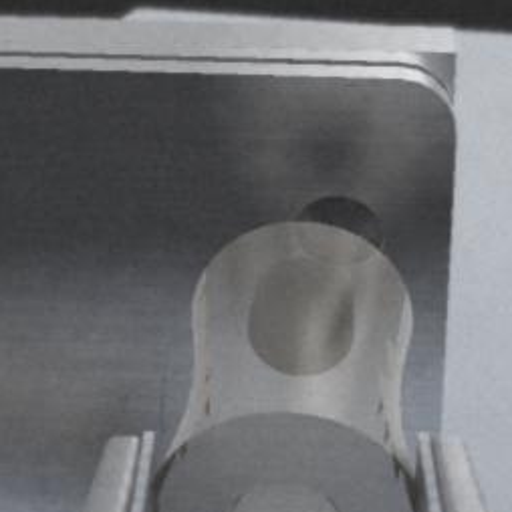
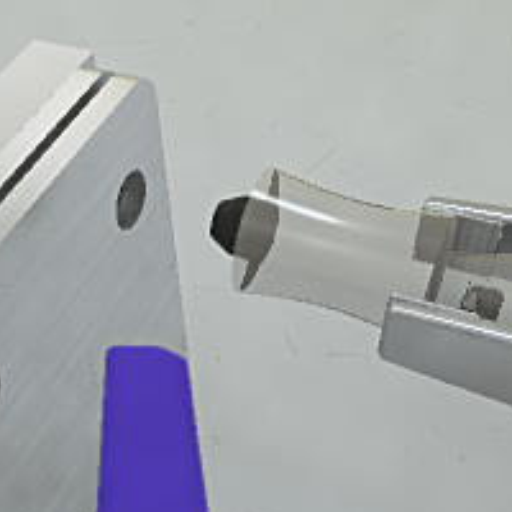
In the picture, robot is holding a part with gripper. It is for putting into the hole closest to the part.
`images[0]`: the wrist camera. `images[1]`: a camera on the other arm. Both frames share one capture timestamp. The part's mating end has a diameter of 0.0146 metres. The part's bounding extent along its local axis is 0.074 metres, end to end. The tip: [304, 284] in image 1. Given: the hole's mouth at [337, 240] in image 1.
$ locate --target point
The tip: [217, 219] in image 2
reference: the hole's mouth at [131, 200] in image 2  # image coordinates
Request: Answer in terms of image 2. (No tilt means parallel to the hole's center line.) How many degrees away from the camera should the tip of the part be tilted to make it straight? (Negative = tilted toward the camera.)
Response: 4°
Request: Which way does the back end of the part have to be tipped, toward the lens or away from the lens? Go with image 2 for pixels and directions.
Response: Toward the lens
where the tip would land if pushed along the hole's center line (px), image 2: [122, 196]
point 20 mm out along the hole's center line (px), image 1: [330, 293]
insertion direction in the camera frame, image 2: [-0.89, -0.28, 0.35]
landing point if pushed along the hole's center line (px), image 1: [316, 216]
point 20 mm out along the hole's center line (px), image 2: [202, 218]
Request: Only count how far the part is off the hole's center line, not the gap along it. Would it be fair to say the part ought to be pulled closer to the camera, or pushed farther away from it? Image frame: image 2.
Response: pushed
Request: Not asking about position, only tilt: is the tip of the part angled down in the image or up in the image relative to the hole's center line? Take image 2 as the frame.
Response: up
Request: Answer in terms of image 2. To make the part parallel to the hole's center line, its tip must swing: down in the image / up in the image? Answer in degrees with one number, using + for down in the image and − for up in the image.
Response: 2
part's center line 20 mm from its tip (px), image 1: [298, 360]
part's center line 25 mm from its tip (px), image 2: [317, 247]
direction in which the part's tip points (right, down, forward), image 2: [-0.91, -0.30, 0.28]
